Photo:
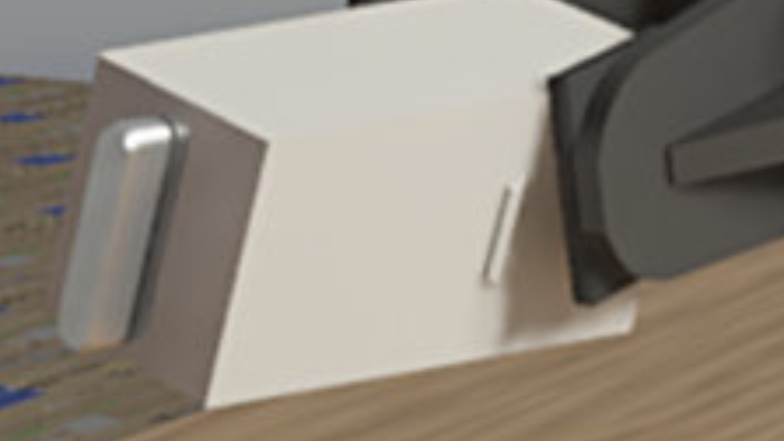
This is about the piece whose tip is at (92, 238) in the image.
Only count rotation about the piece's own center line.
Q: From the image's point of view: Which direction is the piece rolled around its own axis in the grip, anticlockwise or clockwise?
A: Clockwise
